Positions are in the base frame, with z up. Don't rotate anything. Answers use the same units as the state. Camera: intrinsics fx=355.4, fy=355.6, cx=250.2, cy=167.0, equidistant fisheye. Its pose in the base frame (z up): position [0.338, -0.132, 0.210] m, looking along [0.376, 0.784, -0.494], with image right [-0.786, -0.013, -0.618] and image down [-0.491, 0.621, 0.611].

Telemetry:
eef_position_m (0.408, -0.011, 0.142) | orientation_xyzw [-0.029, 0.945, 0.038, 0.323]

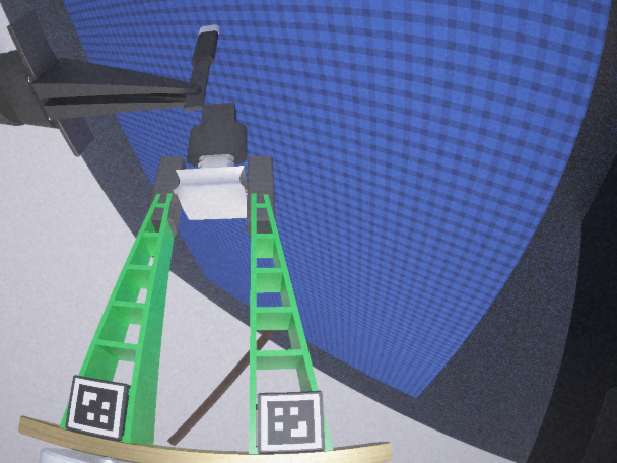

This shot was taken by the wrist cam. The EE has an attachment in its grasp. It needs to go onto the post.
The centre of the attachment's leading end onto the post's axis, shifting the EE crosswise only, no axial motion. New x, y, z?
(0.419, -0.009, 0.151)
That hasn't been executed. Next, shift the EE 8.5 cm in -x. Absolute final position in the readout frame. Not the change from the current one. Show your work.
Now at (0.408, -0.011, 0.142)
Move by (-0.085, 0.000, 0.000)
x: 0.408 - 0.085 = 0.323
y: -0.011 + 0.000 = -0.011
z: 0.142 + 0.000 = 0.142
So: (0.323, -0.011, 0.142)
